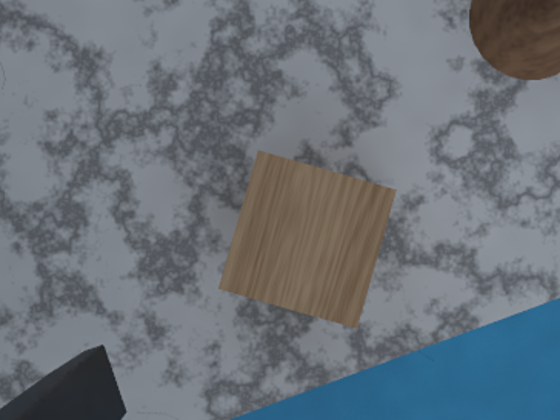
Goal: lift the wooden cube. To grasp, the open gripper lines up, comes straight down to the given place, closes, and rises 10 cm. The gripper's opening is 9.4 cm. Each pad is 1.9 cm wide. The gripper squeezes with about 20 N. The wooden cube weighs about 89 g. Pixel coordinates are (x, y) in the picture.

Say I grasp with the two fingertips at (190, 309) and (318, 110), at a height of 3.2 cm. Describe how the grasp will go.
It's held firmly, and lifts cleanly.
